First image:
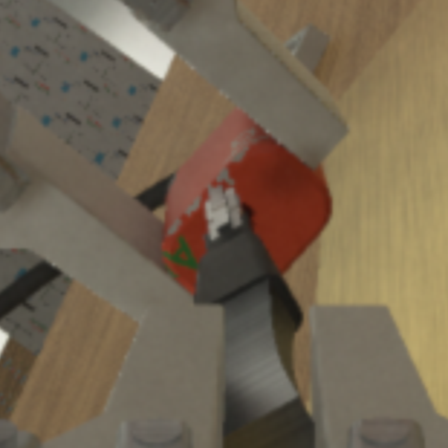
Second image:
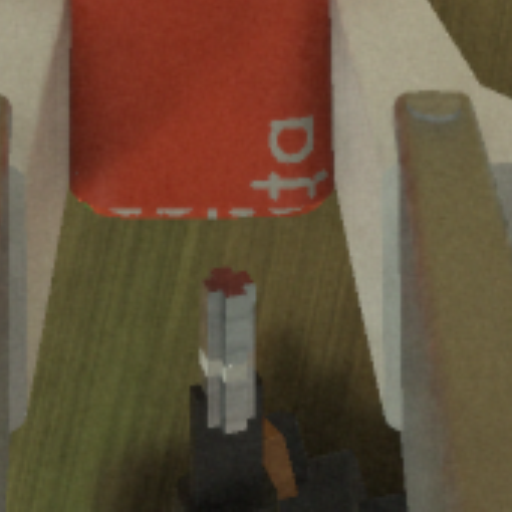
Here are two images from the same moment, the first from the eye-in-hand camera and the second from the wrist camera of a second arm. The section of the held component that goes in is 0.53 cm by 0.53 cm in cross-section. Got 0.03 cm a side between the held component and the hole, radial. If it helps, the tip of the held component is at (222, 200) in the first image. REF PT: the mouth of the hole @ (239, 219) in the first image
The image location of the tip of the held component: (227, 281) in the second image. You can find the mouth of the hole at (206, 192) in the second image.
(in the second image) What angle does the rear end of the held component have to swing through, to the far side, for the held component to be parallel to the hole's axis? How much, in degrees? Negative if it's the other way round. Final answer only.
-6
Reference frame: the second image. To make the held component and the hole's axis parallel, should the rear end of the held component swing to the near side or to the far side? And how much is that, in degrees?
6° to the near side
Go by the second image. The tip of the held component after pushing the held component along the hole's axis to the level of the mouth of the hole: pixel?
(227, 216)
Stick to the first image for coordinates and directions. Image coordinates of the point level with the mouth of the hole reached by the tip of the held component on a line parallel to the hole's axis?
(221, 187)
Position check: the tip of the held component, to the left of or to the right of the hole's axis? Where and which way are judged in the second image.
Right
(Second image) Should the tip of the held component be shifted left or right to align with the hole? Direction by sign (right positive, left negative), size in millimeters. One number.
-2.2
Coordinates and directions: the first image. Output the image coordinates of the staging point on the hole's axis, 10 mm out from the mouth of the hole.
(241, 242)
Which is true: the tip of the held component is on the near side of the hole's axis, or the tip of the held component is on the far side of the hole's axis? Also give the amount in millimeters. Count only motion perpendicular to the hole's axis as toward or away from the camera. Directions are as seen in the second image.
5.9 mm to the near side
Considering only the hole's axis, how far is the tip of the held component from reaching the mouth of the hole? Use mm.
6.3 mm
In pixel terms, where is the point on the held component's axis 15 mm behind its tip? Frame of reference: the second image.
(226, 427)
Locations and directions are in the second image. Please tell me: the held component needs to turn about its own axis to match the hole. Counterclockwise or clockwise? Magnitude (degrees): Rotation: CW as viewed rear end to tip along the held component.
20° counterclockwise
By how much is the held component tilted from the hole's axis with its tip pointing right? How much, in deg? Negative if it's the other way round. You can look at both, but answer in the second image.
+1
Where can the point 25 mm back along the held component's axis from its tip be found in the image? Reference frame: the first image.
(237, 274)
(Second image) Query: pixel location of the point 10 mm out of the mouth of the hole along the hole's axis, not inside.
(207, 290)
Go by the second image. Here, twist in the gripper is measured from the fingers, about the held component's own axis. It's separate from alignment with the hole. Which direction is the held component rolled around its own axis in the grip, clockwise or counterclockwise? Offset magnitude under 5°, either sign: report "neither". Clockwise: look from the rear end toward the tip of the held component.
Counterclockwise
